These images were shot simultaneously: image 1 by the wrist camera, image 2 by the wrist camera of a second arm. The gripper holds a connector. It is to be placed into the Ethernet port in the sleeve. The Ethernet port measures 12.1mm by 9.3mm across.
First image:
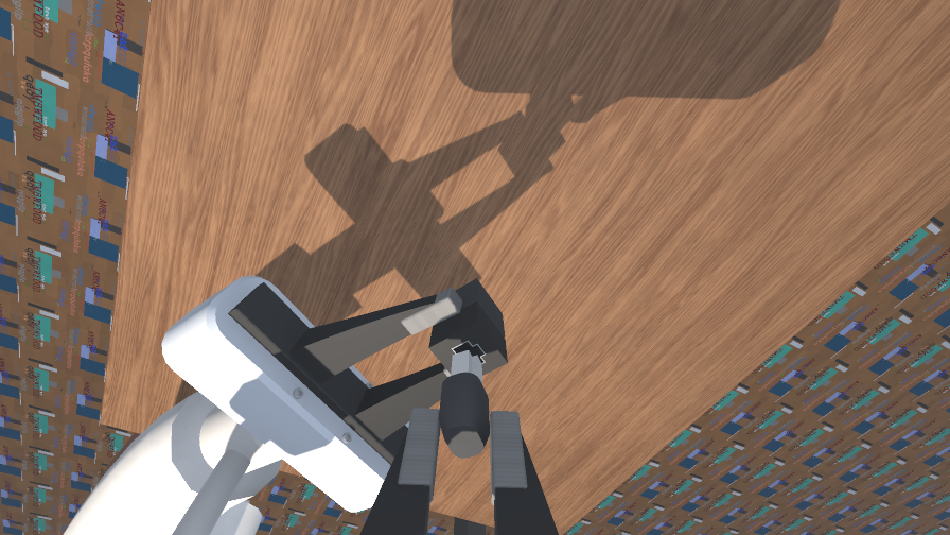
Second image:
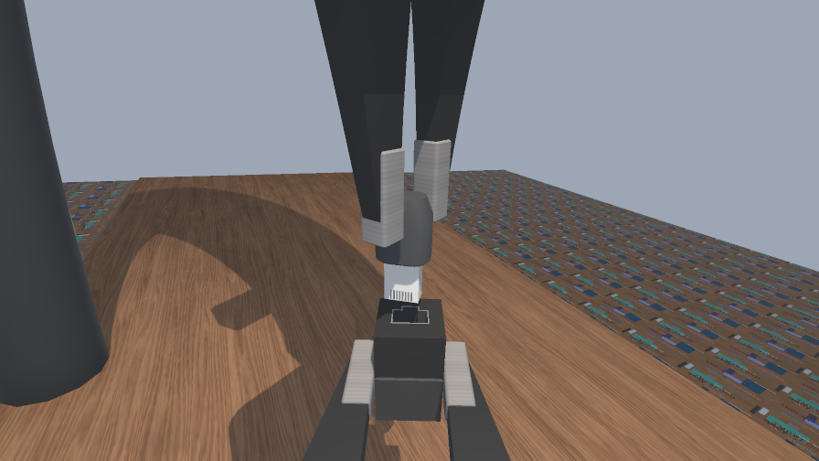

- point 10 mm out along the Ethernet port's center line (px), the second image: (410, 291)
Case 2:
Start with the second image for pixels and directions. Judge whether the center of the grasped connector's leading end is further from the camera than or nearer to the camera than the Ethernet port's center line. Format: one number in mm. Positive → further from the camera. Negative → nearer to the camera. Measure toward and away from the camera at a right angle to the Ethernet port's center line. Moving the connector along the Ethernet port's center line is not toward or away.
1
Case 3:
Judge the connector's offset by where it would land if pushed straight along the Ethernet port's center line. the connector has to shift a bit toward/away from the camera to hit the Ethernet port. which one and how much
toward, 1 mm
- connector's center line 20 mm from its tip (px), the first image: (465, 402)
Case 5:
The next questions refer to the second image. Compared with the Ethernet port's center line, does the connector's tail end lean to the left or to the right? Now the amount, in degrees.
0 deg
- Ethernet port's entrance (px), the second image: (410, 316)
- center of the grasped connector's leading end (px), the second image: (403, 296)
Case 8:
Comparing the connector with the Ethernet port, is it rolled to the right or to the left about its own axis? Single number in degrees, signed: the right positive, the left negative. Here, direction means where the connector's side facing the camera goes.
-12
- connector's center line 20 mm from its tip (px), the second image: (403, 242)
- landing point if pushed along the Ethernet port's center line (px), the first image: (466, 350)
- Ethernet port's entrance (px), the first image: (468, 355)
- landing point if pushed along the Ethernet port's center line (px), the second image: (403, 315)
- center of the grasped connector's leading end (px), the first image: (466, 363)
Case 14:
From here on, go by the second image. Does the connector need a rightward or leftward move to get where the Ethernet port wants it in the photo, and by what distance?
Rightward, 2 mm
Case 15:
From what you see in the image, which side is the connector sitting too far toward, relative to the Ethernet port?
The left
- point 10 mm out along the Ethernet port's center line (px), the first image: (468, 372)
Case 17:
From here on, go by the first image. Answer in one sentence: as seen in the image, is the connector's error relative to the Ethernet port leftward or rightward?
Its error is leftward.
